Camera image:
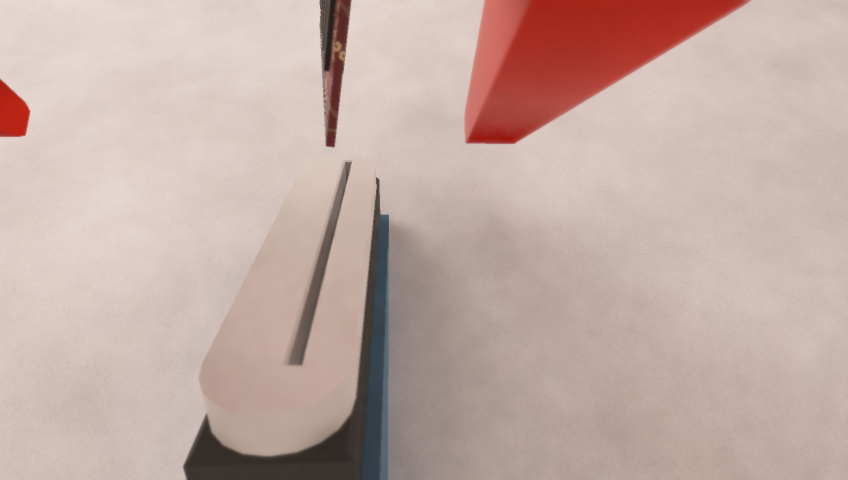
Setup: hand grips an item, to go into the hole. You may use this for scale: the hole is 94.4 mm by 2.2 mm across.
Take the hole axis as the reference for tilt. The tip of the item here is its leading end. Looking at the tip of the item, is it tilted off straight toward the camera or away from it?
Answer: Away
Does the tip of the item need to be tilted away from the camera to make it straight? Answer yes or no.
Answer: no
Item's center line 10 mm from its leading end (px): [328, 27]
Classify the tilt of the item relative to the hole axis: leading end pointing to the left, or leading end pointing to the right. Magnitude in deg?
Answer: Left, 9.4°
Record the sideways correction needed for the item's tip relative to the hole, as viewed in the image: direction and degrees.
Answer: Right, 9.4°
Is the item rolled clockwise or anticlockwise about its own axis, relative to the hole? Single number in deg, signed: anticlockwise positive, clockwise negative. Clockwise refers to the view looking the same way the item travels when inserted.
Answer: 8.2
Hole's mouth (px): [331, 225]
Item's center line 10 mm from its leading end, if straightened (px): [321, 25]
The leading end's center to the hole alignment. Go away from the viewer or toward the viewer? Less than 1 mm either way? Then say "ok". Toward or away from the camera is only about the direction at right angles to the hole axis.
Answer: Toward
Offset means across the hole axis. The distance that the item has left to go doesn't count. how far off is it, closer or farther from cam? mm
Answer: farther, 29.6 mm
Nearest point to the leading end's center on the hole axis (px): [320, 91]
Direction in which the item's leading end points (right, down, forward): [-0.19, 0.82, 0.54]
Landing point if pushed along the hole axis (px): [333, 180]
